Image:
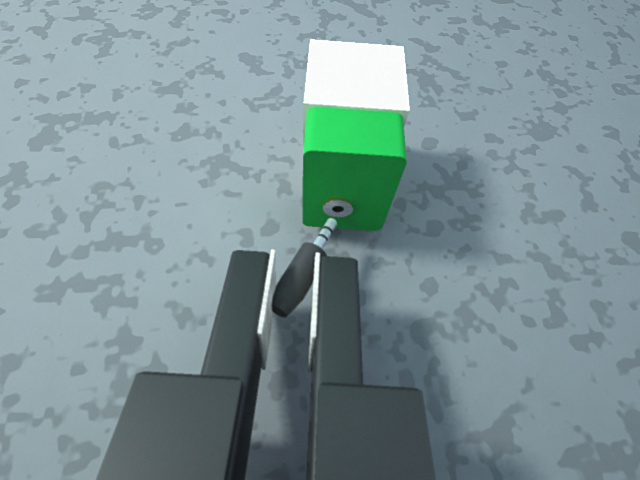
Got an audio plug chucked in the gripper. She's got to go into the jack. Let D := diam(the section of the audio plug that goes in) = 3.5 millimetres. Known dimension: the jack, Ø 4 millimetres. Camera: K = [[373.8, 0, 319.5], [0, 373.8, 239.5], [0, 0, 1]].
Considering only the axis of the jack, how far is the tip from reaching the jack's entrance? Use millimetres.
3 mm

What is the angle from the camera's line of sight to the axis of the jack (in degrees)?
56.1

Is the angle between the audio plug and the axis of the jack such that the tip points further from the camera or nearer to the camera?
Further

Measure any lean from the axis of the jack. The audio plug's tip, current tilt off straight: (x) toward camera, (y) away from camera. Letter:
y

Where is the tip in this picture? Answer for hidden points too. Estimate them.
(333, 220)

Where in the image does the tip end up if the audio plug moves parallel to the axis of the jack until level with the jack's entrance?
(333, 213)

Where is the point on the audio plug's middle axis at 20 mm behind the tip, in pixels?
(305, 266)

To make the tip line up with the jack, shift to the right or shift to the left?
Right

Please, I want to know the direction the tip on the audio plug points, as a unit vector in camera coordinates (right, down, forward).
[0.44, -0.73, 0.53]

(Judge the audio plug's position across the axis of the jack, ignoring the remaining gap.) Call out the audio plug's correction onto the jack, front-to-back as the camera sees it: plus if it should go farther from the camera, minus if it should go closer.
-3 mm

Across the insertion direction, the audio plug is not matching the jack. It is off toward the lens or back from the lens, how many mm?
Back from the lens, 3 mm.

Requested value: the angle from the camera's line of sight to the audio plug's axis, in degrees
54.6

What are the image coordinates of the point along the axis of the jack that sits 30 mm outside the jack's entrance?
(335, 294)

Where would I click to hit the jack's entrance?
(337, 209)

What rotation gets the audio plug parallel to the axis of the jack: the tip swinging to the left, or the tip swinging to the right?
Left

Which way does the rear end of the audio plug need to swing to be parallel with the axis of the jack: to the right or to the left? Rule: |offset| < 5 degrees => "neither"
Right

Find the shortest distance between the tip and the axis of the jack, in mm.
3
